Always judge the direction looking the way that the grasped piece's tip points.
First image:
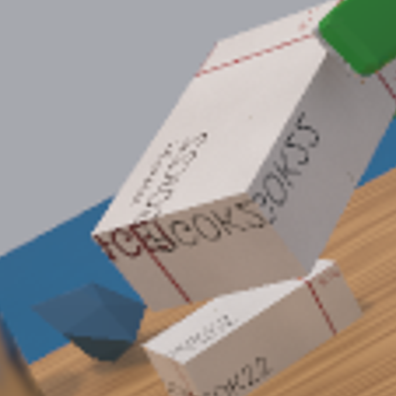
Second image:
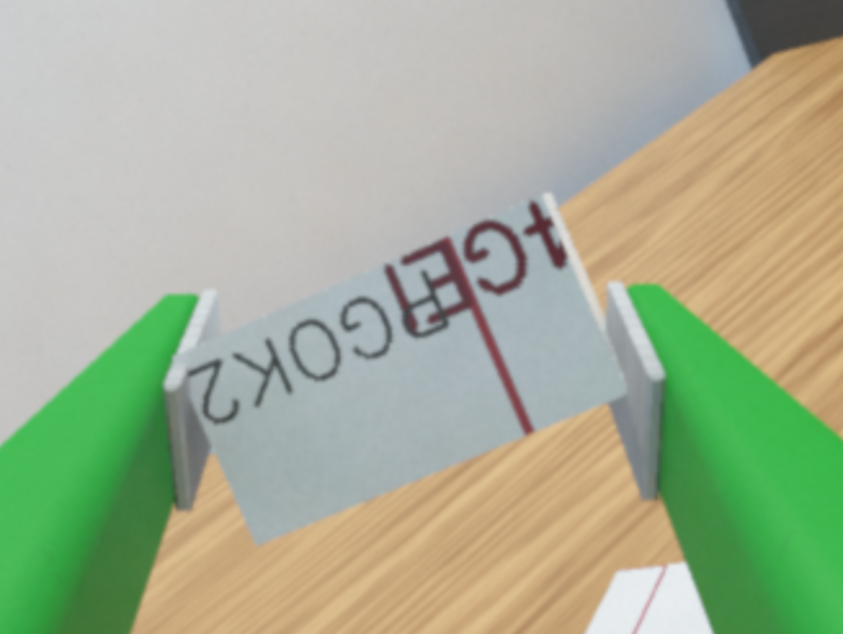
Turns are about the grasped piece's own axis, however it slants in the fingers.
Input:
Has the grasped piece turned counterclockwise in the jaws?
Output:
yes

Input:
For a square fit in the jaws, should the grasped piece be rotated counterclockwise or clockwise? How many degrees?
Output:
23° clockwise

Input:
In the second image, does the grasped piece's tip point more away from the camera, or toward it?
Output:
away

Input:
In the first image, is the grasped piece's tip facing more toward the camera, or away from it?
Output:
toward
